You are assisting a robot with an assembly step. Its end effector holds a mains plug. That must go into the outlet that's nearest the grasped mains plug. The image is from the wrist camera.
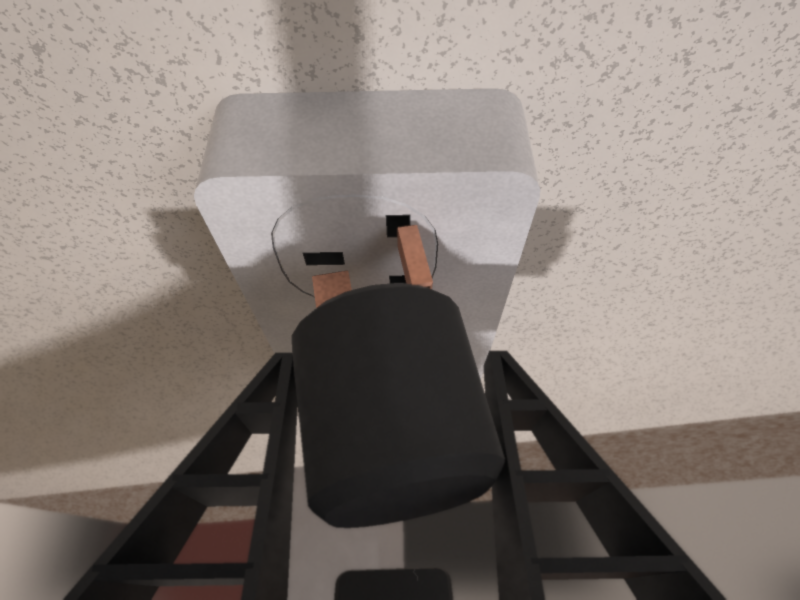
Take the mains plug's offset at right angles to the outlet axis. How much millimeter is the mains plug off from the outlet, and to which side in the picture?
1.7 mm to the right
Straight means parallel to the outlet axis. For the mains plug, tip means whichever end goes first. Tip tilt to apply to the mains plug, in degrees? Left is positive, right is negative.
-10°
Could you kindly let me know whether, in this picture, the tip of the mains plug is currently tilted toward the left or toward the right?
The tip is tilted toward the left.
